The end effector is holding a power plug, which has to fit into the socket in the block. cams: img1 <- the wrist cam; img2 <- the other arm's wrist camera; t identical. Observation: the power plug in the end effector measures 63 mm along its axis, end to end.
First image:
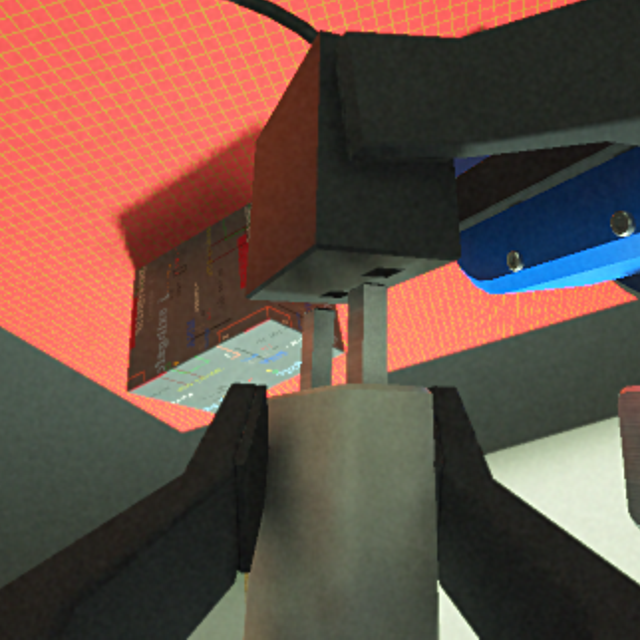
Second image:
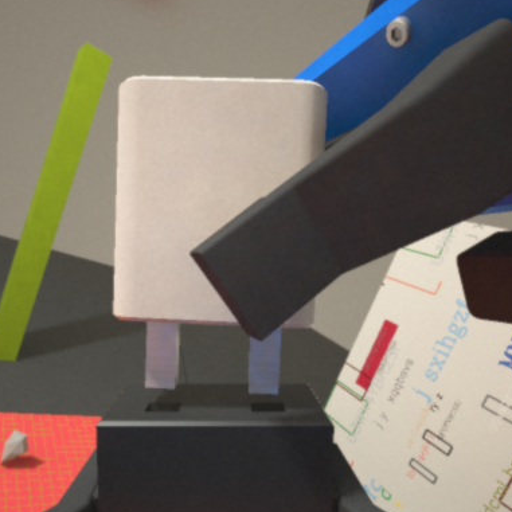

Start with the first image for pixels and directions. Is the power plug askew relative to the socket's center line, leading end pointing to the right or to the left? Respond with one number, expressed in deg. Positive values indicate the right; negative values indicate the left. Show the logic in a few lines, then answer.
Leading end at (341, 299)
30 mm back along its center line: (334, 495)
If it were straight, that would be at (339, 493)
The difference has a component of 5.5 px to the left
At about 6.44 px/mm, that's 5.5 / 6.44 = 0.9 mm
Its rear end leans asin(0.9 / 30) = 2° that way, so its leading end points to the right
Answer: 2
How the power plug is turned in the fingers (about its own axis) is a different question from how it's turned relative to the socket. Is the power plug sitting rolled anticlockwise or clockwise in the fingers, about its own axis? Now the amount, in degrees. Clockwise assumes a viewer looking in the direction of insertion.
clockwise, 24°
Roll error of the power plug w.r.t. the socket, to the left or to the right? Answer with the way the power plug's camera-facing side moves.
right
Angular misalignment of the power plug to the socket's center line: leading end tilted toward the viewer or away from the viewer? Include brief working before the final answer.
If it were straight, the power plug would be seen about 81° from end-on
It's seen about 78° from end-on
Its rear end leans 81 - 78 = 3° toward the viewer, so its leading end points away from the viewer
Answer: away
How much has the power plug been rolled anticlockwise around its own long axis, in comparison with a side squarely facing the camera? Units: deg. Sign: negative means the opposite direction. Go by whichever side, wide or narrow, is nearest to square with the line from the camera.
-22
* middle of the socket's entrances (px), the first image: (357, 284)
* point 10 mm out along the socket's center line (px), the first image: (357, 342)
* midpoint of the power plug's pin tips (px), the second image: (212, 390)
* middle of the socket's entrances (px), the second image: (215, 407)
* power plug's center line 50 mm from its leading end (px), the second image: (221, 156)
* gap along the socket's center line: 2.6 mm
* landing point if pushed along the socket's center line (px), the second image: (212, 402)
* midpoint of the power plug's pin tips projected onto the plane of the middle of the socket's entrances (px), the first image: (341, 284)
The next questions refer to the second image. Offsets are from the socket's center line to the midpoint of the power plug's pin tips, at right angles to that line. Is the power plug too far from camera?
Yes
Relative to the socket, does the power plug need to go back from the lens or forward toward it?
Forward toward the lens, 2.8 mm.
